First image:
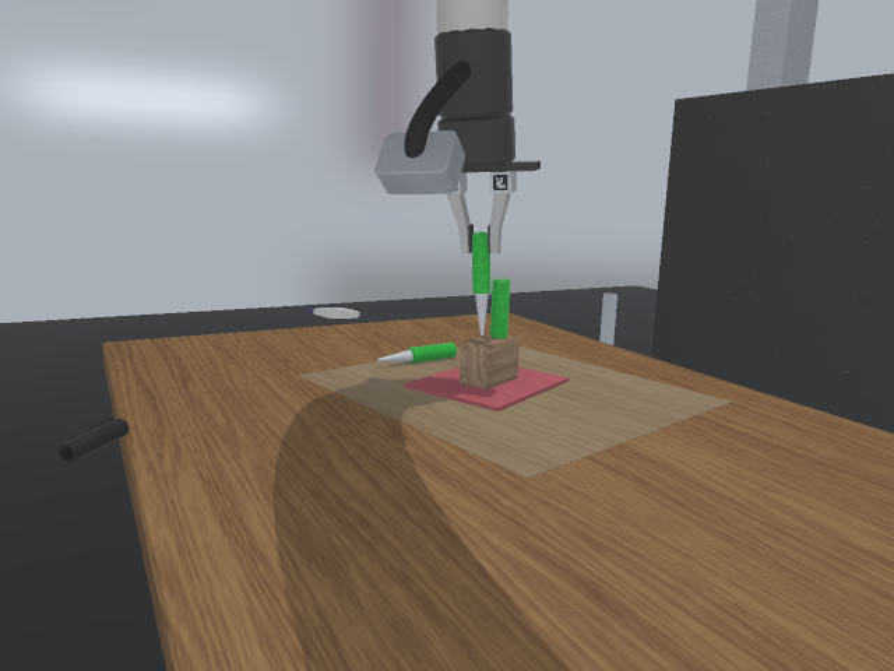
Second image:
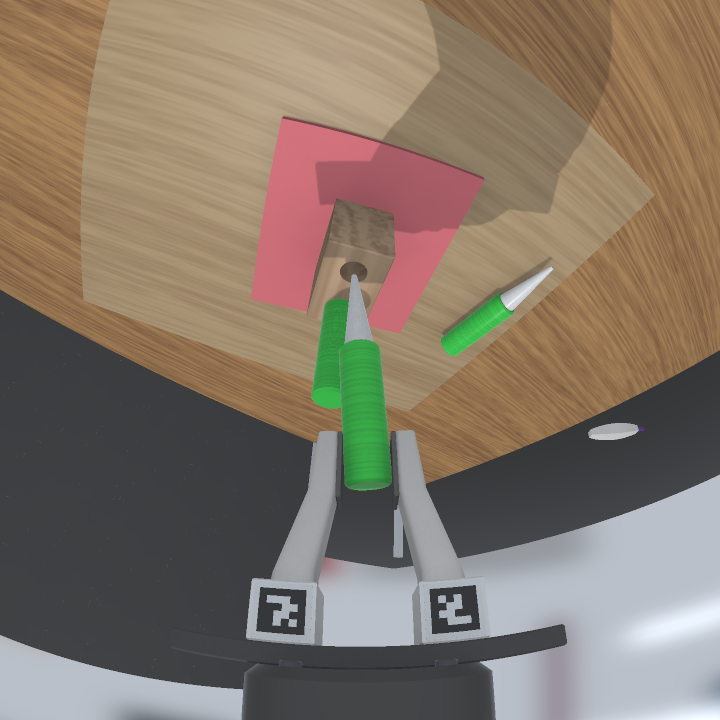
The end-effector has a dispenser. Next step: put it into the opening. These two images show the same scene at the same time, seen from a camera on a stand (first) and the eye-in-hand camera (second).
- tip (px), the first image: (482, 335)
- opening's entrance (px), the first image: (483, 341)
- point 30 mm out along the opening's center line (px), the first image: (484, 306)
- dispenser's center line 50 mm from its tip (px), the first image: (481, 276)
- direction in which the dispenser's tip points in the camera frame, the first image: [0.01, 1.00, 0.03]
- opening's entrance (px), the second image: (353, 272)
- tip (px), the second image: (354, 276)
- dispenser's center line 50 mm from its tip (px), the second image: (361, 384)
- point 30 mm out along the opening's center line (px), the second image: (349, 322)
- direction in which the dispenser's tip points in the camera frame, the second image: [-0.06, -0.87, 0.48]
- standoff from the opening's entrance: 6 mm
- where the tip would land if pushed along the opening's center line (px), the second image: (354, 267)
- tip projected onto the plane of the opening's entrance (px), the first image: (481, 342)
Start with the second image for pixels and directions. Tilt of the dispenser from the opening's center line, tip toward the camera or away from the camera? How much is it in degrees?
toward, 9°
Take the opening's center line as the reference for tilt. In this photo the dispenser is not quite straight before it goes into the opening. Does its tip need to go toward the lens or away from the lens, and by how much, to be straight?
Away from the lens, 9°
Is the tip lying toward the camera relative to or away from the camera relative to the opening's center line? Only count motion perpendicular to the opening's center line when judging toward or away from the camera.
toward
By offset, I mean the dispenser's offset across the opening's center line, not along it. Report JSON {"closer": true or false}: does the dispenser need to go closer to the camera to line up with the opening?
{"closer": false}
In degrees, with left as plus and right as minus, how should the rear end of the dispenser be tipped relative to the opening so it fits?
+7°
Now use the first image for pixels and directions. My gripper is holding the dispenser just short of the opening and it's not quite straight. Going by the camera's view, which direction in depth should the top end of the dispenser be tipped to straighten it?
Toward the camera
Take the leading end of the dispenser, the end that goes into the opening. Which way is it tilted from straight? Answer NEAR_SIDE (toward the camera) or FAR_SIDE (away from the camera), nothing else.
NEAR_SIDE
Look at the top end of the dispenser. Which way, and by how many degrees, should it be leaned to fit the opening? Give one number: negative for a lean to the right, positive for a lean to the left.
-3°
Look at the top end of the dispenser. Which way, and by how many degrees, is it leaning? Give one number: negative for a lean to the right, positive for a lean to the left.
+3°
